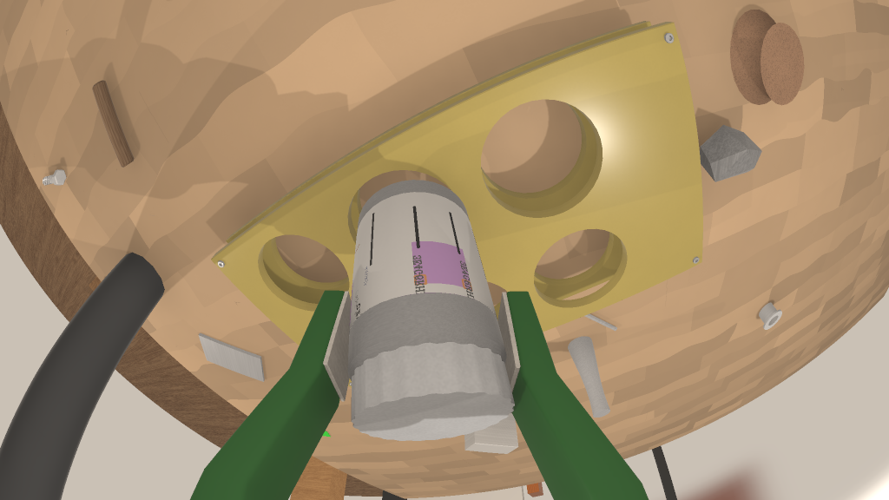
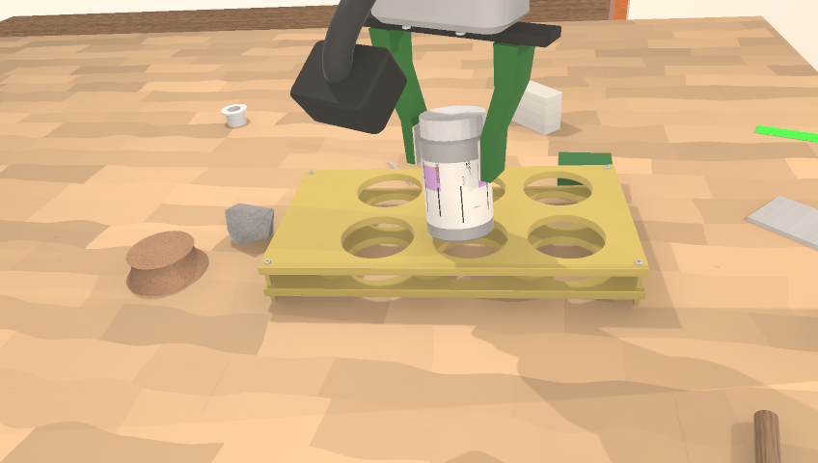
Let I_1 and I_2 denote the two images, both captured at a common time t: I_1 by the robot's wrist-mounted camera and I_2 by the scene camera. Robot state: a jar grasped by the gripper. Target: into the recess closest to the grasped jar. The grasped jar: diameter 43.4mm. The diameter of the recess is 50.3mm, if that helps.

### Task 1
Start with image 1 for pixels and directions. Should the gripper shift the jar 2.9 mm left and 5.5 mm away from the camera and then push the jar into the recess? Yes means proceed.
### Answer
No. Swing the jar's tail end 9° left and 7° towards the camera, pivoting on its leading end. Then make that move, and guide it straight in.
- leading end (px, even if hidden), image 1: [413, 223]
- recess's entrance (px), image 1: [405, 225]
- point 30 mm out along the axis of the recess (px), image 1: [397, 270]
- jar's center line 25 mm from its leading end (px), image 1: [417, 270]
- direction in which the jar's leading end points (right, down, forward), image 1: [-0.13, -0.69, 0.71]
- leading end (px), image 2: [460, 229]
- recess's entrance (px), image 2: [469, 236]
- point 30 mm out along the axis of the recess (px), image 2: [468, 197]
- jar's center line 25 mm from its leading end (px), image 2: [458, 194]
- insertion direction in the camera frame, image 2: [0.08, 0.83, 0.56]
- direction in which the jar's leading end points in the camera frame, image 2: [0.10, 0.92, 0.39]
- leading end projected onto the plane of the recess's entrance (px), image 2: [461, 238]
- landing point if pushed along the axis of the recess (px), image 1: [414, 215]
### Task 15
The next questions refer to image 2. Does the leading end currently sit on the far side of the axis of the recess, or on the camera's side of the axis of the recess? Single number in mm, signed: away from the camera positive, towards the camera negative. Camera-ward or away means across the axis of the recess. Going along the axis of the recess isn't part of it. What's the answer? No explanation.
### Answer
-2.1
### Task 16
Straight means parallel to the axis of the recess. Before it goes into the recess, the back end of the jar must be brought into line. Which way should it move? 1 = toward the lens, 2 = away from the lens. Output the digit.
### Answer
1
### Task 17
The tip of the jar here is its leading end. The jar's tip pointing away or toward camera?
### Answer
toward
